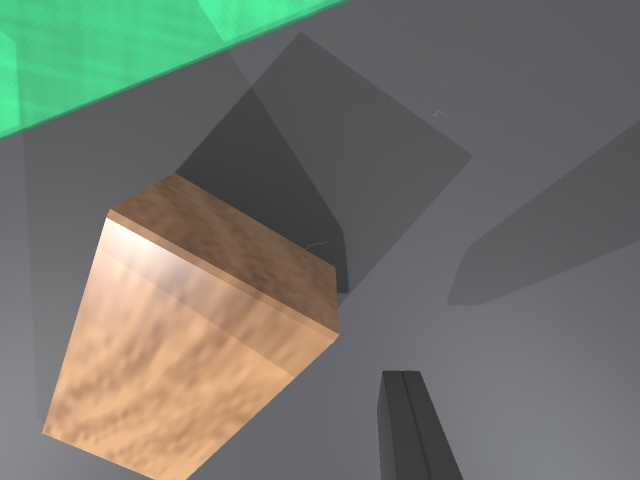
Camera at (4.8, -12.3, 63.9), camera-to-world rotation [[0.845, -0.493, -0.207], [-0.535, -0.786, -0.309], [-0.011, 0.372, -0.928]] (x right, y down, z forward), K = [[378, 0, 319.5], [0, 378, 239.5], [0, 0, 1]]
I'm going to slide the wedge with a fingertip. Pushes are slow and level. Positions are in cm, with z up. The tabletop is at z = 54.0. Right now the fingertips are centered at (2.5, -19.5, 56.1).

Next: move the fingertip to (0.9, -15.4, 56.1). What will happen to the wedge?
It slides, and turns counterclockwise by about 20° (seen from above).

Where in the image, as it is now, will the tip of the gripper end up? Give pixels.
(257, 299)

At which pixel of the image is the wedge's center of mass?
(185, 344)

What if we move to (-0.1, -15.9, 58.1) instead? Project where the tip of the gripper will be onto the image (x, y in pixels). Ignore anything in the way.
(214, 393)

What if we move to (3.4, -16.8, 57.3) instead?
(386, 323)
